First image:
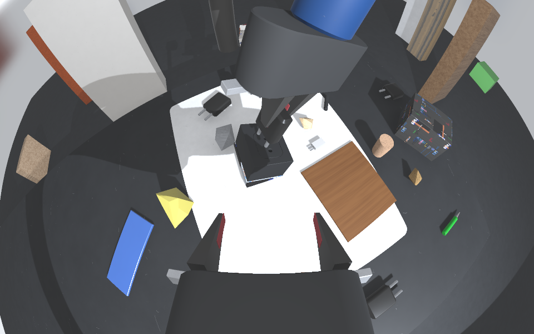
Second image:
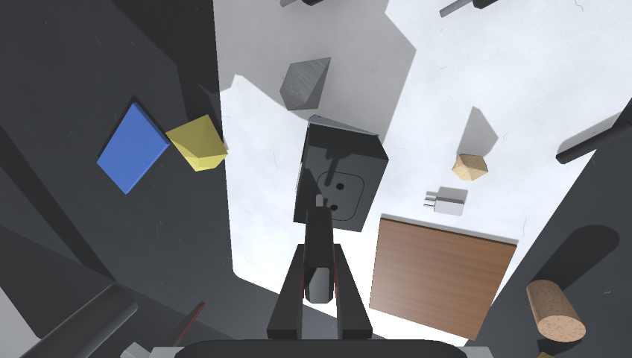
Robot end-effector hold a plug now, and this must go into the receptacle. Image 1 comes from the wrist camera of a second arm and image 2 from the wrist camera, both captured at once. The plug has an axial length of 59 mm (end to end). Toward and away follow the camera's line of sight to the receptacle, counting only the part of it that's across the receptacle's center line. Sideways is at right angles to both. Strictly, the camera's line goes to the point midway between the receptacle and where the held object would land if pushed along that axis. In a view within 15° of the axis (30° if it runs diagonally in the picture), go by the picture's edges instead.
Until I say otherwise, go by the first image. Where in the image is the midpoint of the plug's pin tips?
[262, 139]
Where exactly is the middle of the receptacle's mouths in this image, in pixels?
[267, 144]
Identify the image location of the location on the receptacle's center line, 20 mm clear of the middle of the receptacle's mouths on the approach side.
[272, 134]
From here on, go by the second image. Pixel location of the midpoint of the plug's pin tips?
[319, 207]
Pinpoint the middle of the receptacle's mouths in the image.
[337, 197]
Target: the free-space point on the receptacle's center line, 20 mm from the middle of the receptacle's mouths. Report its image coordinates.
[338, 215]
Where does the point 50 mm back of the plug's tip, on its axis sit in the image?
[319, 270]
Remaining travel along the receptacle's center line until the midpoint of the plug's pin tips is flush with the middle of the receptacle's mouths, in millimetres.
13 mm
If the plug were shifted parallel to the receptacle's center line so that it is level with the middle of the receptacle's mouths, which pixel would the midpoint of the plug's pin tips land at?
[319, 196]
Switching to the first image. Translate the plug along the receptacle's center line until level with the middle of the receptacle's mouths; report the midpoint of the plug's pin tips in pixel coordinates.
[259, 146]
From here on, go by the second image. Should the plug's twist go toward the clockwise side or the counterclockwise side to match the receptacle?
clockwise
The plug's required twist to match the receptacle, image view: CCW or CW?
CW
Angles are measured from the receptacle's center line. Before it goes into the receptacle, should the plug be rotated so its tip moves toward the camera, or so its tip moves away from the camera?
It should be rotated so its tip moves away from the camera.
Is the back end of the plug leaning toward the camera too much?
No
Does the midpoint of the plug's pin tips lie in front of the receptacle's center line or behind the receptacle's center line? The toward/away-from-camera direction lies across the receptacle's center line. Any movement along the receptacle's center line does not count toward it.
In front
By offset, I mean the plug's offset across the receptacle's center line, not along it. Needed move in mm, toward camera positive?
-2 mm
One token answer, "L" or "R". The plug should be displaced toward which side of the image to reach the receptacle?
R
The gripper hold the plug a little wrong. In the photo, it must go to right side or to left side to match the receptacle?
Right side
